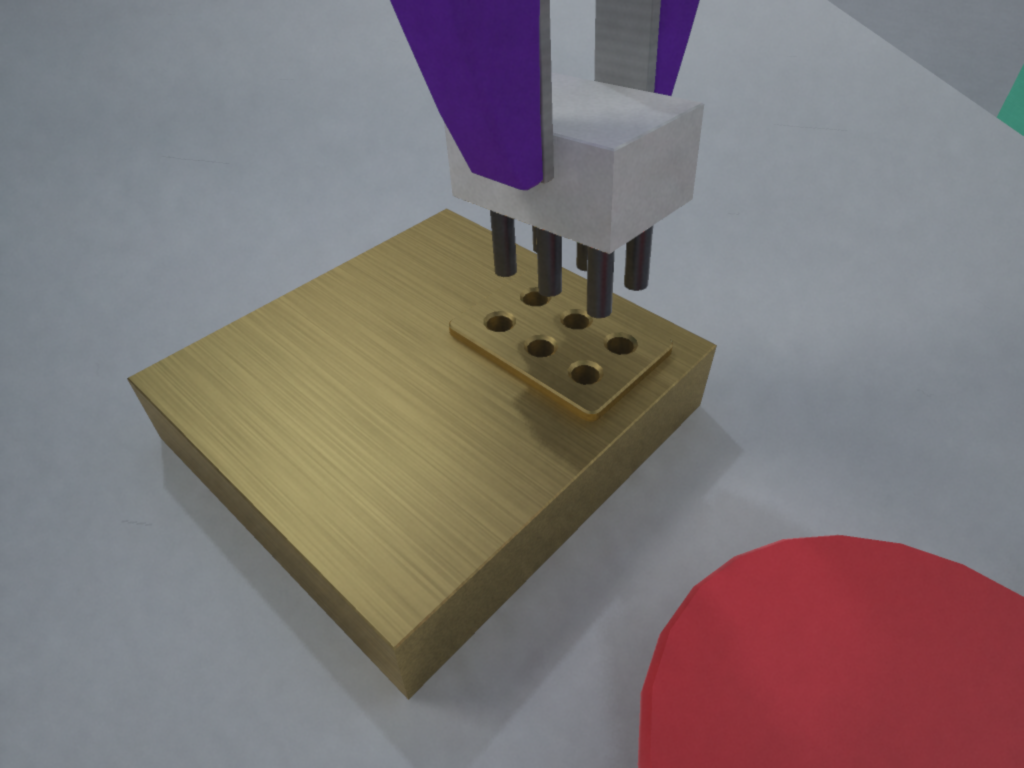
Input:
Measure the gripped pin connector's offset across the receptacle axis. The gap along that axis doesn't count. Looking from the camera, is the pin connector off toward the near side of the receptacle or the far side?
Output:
Far side
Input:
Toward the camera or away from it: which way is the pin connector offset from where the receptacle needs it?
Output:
Away
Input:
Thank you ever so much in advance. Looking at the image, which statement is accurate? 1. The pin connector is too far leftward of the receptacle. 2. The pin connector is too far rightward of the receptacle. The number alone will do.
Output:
2
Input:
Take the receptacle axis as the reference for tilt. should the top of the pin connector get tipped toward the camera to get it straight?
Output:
yes
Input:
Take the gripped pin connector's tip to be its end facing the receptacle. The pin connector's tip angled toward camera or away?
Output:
toward
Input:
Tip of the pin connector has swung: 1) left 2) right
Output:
2
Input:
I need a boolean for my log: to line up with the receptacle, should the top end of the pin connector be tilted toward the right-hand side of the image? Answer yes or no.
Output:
yes
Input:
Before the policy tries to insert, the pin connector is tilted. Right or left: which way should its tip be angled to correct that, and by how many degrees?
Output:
Left, 3 degrees
